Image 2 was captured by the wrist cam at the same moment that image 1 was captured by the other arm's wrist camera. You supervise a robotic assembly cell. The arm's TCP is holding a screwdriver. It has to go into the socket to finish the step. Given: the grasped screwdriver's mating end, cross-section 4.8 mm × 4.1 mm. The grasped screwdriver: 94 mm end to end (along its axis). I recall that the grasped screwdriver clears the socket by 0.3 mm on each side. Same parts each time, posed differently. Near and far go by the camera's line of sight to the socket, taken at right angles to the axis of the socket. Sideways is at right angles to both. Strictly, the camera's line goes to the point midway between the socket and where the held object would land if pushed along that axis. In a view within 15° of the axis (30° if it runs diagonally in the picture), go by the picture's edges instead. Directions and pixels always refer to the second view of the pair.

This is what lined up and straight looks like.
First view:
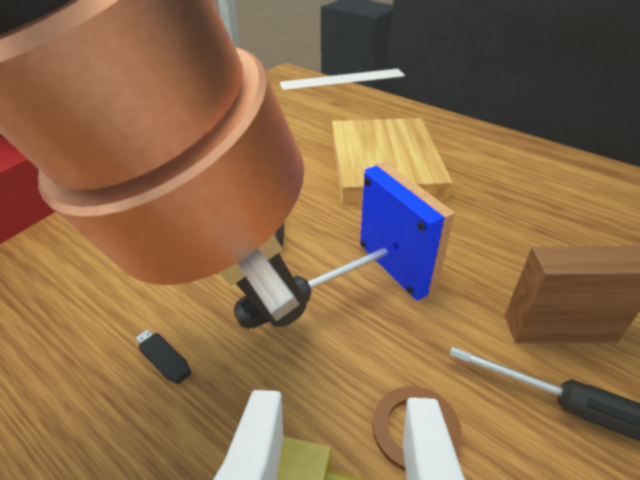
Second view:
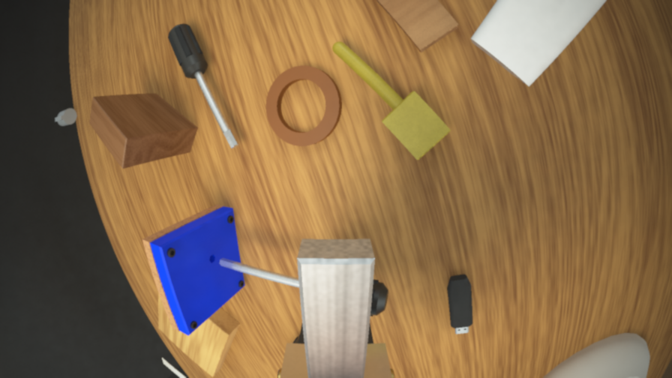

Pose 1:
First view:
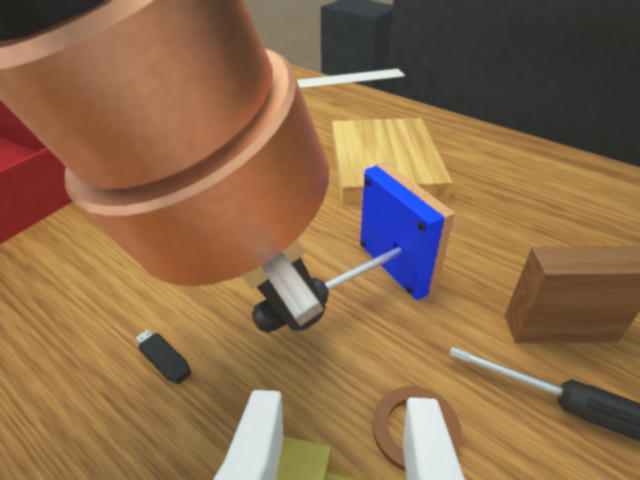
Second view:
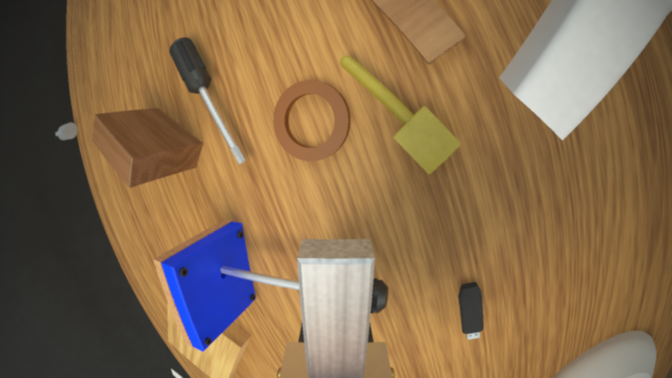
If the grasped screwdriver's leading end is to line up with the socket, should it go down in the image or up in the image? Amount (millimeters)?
down, 2.9 mm
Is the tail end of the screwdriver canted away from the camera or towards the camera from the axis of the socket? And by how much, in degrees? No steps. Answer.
towards, 1°
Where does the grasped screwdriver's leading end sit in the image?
x=222, y=269
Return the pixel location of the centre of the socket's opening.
x=223, y=274
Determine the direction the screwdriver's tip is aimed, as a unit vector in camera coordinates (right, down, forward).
[-0.95, -0.02, 0.33]
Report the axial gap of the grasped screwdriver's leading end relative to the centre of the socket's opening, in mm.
0.6 mm
